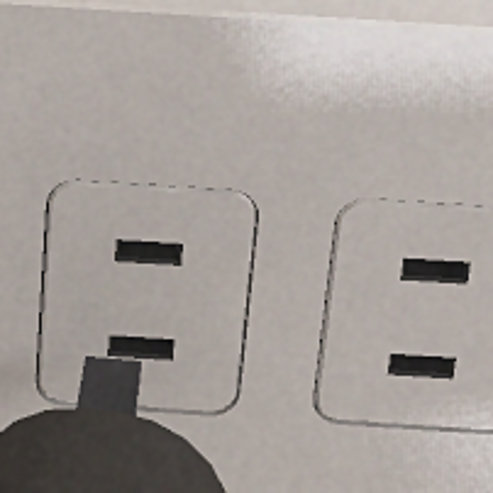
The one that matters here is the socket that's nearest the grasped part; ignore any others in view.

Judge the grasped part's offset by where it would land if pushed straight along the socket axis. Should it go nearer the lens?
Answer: Yes

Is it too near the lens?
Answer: No

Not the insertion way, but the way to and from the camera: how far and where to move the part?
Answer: 10.5 mm closer to the camera

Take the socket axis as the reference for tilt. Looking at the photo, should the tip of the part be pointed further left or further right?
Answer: It should be pointed further left.

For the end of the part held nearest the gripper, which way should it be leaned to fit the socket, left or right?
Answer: right

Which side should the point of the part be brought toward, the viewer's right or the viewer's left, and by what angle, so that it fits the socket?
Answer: The viewer's left, 6°

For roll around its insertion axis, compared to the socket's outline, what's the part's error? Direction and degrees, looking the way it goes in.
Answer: Counterclockwise 3°

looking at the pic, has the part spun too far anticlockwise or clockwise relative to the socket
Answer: anticlockwise

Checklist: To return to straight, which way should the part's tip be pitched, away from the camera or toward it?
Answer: The tip should be pitched 2° toward the camera.

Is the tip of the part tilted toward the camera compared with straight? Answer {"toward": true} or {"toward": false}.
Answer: {"toward": false}

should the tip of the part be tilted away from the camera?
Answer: no

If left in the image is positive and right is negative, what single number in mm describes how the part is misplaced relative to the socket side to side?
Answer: +4.3 mm
